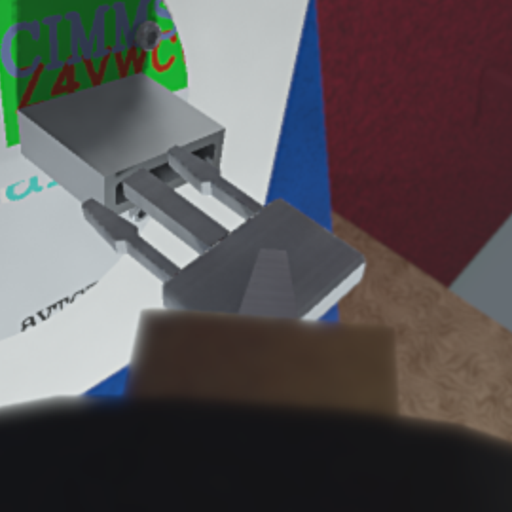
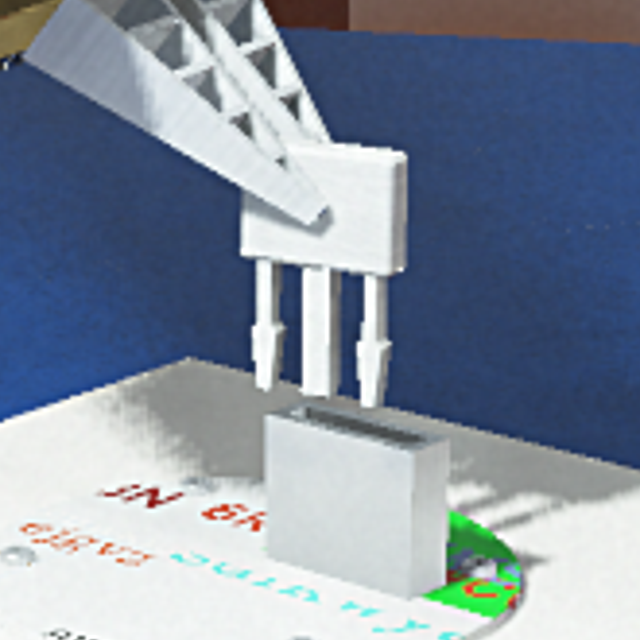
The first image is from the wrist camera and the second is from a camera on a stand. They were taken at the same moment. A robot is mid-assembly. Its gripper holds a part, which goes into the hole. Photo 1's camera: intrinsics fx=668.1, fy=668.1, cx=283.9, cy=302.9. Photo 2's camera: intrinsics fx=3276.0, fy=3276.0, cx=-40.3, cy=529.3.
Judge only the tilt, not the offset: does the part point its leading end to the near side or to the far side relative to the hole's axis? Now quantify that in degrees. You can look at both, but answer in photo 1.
0.1 degrees to the near side
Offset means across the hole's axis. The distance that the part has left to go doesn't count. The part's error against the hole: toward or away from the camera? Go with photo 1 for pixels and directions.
Toward
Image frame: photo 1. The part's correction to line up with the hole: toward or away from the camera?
Away
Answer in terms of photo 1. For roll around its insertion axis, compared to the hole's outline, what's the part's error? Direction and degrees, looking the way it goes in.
Counterclockwise 11.3°
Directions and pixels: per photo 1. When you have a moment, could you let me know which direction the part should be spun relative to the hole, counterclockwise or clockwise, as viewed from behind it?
Clockwise
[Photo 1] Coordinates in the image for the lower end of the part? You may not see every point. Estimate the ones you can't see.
[132, 180]
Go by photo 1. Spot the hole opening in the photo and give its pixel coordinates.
[167, 172]
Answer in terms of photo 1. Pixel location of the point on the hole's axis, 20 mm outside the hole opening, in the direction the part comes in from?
[235, 221]
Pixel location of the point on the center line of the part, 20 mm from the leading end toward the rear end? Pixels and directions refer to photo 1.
[203, 234]
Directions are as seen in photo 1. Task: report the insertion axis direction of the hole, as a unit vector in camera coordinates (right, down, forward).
[-0.74, -0.57, 0.36]
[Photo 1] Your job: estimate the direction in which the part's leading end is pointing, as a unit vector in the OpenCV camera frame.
[-0.74, -0.57, 0.36]
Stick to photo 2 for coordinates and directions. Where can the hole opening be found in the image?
[357, 425]
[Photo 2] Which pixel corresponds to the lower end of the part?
[319, 394]
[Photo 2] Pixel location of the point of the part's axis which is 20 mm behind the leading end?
[321, 289]
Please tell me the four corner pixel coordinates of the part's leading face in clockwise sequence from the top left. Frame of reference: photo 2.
[256, 387], [267, 381], [384, 401], [373, 407]
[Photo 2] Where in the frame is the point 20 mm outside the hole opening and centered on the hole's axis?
[359, 319]
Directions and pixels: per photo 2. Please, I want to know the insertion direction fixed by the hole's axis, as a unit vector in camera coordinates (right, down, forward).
[0.02, 0.94, 0.34]
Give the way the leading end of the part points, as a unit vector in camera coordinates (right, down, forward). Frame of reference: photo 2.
[0.02, 0.94, 0.35]
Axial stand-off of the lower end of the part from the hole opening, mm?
2.5 mm
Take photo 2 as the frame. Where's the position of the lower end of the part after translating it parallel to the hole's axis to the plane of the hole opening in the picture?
[319, 407]
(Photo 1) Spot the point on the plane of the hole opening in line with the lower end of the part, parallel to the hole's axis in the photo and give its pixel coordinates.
[124, 174]
